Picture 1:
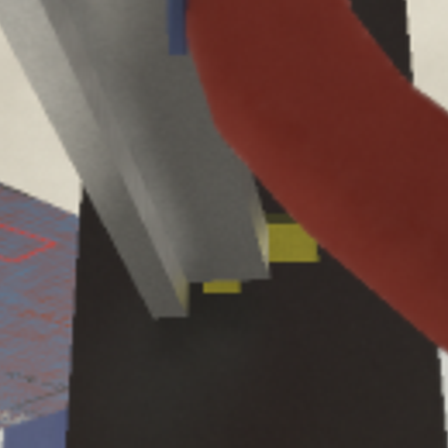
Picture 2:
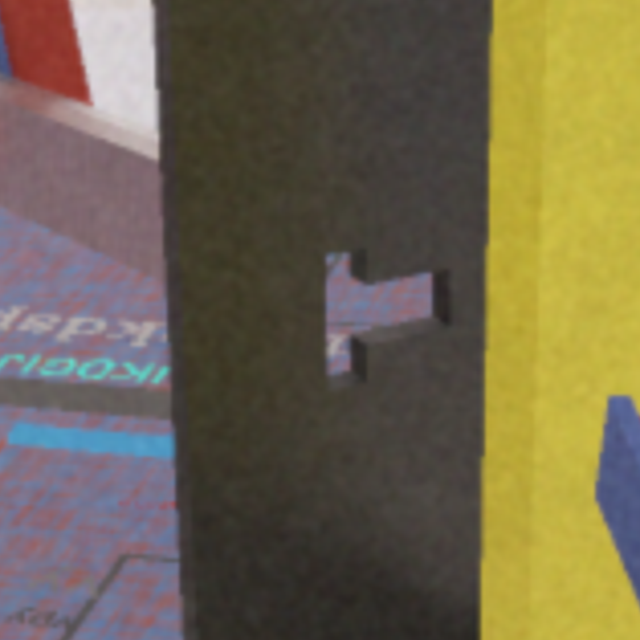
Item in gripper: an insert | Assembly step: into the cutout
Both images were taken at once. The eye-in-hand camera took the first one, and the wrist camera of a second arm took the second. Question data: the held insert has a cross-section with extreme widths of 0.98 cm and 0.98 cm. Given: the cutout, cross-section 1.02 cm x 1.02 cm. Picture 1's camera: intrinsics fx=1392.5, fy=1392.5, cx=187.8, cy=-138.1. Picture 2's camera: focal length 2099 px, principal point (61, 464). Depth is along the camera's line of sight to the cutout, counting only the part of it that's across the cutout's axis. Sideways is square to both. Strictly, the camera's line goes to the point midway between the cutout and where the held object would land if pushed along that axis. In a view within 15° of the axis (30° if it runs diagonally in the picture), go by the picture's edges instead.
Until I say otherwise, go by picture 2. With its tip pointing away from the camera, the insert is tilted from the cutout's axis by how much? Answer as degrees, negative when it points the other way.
7
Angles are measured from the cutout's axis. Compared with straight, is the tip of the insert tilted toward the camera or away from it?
The tip is tilted 7° away from the camera.
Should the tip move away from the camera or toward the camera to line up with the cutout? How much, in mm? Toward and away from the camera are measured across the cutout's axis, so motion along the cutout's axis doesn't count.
Away, 5.9 mm
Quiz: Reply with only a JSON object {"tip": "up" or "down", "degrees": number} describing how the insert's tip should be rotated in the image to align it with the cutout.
{"tip": "down", "degrees": 5}
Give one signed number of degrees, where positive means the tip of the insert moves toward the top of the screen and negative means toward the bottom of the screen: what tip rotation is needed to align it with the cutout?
-5
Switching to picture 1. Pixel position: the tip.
(212, 259)
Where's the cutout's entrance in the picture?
(259, 237)
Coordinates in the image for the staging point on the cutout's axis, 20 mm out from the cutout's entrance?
(268, 139)
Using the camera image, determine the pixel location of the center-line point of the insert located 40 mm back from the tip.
(121, 23)
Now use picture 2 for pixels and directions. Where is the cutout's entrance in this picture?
(370, 300)
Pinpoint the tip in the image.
(281, 235)
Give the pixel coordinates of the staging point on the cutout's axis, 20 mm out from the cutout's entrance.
(245, 227)
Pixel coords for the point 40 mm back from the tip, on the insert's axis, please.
(11, 126)
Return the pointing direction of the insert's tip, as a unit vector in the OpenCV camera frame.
[0.51, 0.33, -0.79]
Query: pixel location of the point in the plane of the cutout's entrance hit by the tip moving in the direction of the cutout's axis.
(317, 256)
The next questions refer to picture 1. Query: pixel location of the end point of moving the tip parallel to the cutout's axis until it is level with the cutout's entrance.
(211, 282)
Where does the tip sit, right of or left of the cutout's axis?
Left
